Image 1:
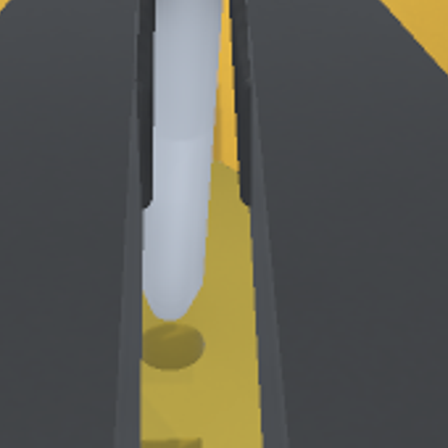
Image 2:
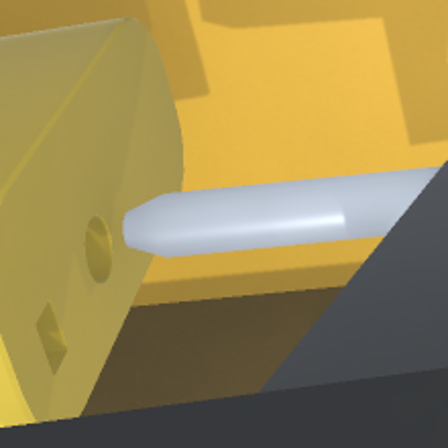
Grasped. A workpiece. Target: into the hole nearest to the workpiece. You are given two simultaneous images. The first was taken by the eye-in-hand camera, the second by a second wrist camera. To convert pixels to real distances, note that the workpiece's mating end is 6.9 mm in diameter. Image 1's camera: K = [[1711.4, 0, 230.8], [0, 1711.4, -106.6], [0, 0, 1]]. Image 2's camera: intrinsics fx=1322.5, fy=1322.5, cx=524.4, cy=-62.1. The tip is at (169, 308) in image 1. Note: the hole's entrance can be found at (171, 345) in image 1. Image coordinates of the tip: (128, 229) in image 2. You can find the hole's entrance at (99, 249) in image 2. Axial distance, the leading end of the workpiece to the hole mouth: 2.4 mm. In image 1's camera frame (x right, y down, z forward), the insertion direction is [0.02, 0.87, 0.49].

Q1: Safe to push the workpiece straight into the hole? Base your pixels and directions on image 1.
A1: Not yet. Tilt the workpiece's rear end 5 deg left and 2 deg to the near side, pivoting on its tip. Move the workpiece 3.1 mm to the near side. Then push it straight in.
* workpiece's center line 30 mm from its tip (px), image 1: (183, 73)
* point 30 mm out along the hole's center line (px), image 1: (161, 118)
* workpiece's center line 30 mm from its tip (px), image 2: (400, 202)
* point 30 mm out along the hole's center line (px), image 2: (371, 208)
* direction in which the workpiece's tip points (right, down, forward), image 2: [-1.00, 0.10, -0.01]
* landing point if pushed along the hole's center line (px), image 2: (107, 232)
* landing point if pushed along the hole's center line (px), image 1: (169, 325)
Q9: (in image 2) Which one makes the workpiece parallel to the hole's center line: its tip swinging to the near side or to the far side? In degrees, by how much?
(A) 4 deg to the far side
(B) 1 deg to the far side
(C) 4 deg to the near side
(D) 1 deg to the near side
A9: A
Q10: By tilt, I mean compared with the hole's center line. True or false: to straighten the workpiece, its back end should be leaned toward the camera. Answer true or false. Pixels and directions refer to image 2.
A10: true
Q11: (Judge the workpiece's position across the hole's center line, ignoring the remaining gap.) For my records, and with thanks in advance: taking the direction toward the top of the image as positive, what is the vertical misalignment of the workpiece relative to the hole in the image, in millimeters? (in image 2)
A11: +1.7 mm
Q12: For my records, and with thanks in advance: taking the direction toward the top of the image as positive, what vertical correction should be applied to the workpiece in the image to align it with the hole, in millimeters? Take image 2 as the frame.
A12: -1.7 mm
